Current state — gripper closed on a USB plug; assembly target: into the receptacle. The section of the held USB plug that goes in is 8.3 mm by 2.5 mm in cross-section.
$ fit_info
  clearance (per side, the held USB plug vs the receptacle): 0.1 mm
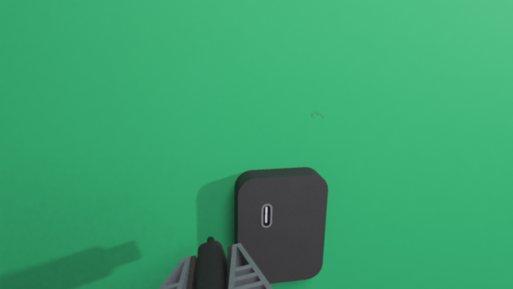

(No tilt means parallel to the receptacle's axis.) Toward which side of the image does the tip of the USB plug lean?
Right

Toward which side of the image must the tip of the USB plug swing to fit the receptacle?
Left

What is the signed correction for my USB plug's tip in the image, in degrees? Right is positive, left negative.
-4°

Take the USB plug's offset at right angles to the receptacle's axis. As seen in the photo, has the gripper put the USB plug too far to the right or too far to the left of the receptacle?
It has put it too far to the left.

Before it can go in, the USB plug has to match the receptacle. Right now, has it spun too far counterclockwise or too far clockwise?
counterclockwise

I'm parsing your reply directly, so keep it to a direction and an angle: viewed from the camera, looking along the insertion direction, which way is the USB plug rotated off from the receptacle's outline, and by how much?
counterclockwise 17°

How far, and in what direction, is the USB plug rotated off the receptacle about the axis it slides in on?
17 degrees counterclockwise
